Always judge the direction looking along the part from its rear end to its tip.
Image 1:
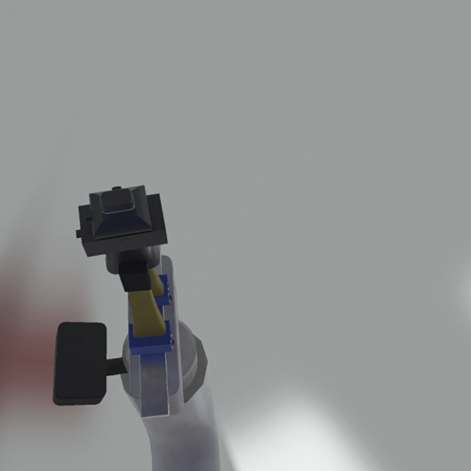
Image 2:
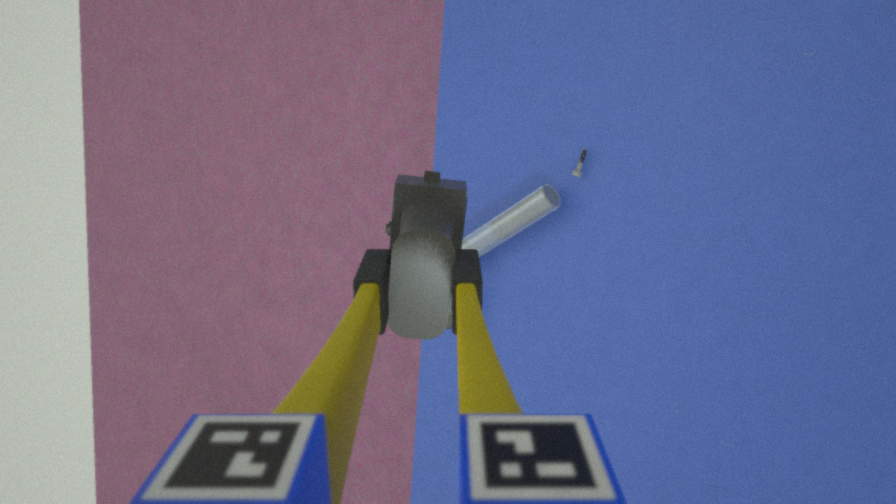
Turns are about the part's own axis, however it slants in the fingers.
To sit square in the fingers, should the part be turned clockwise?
No

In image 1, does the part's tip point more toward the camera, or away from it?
Toward
